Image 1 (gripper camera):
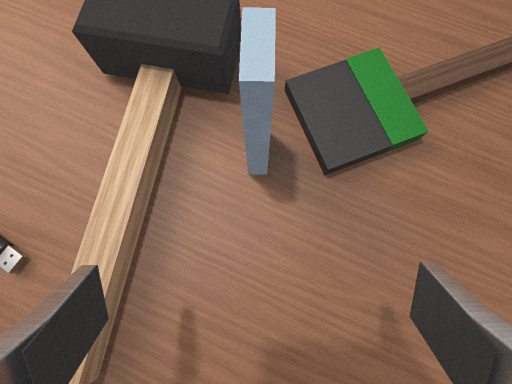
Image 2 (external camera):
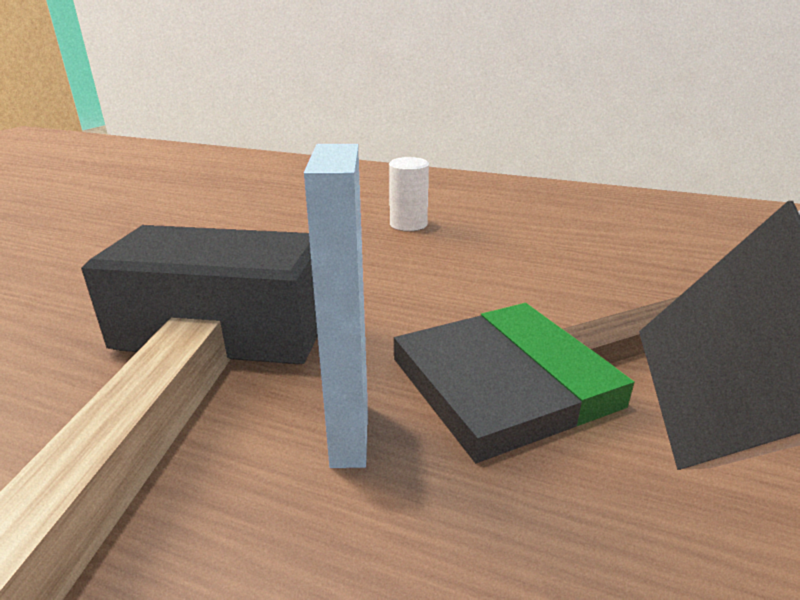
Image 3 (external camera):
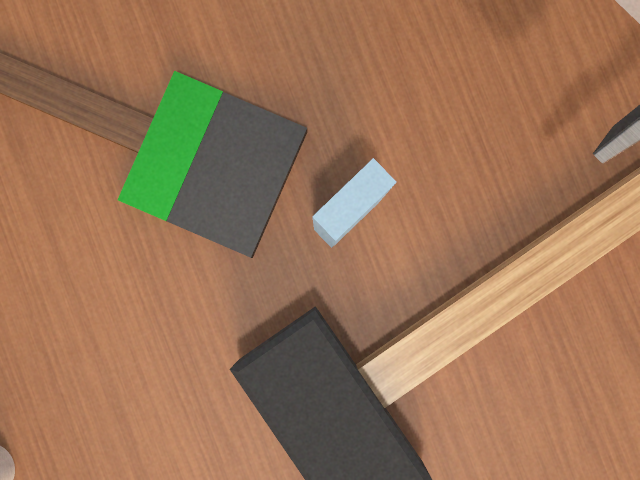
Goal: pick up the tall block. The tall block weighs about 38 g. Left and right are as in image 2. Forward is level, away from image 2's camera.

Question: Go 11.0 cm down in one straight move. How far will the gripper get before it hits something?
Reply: About 8.0 cm
